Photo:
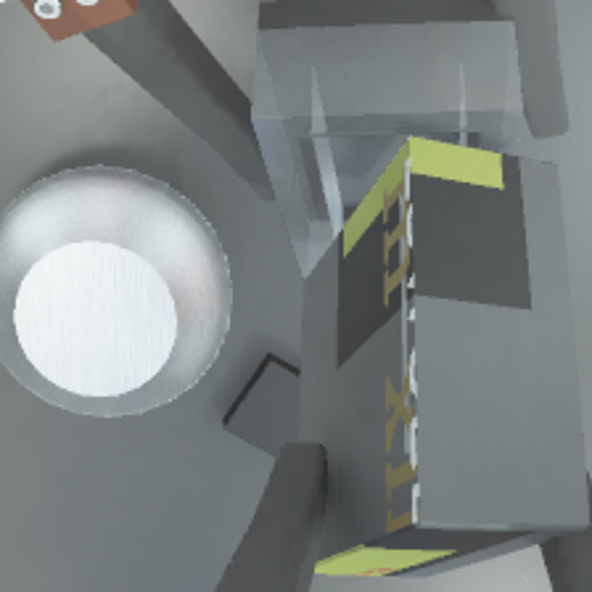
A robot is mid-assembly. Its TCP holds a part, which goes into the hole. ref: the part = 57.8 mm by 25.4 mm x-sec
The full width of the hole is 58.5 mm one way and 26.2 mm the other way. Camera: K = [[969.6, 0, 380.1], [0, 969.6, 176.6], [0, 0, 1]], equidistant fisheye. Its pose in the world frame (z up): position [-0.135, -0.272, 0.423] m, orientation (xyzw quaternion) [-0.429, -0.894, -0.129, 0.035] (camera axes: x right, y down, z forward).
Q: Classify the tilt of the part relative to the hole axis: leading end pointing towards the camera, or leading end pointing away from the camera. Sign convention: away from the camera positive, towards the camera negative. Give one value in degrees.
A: +2

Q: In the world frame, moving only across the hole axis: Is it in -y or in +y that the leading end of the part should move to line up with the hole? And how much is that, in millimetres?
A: +y, 3 mm

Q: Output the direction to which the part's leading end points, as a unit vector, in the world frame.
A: [-0.64, -0.40, -0.66]

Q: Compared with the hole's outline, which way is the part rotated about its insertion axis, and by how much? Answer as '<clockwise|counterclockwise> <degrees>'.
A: clockwise 23

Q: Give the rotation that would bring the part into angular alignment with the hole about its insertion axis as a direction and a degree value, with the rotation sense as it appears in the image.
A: anticlockwise 23 deg

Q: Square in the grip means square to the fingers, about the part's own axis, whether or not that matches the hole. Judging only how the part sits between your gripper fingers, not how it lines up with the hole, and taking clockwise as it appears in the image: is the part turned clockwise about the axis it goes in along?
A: Yes

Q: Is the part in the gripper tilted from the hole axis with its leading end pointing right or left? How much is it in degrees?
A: 0°

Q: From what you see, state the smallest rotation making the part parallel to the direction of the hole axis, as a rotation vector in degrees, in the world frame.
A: [-1, 1, 0]

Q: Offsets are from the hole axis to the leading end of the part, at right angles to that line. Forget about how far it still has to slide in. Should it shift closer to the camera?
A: No

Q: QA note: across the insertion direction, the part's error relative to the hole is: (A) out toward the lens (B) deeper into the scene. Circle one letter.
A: A

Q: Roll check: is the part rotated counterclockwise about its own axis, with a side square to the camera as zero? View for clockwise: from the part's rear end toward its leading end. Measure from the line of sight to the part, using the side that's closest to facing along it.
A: no

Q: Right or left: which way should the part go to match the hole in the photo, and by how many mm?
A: Left, 4 mm

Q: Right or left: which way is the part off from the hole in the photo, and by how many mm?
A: Right, 4 mm

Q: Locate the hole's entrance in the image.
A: (395, 216)

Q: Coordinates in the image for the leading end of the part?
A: (416, 227)

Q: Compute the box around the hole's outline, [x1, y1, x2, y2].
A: [310, 138, 467, 275]

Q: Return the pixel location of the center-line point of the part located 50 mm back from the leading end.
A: (423, 505)

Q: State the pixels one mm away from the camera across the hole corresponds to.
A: 2.2

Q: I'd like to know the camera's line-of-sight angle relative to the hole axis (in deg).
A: 64°

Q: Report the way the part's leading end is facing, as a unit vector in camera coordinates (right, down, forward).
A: [-0.01, -0.87, 0.50]

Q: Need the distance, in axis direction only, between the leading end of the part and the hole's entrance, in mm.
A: 8 mm

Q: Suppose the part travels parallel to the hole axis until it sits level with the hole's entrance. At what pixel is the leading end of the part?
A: (415, 189)
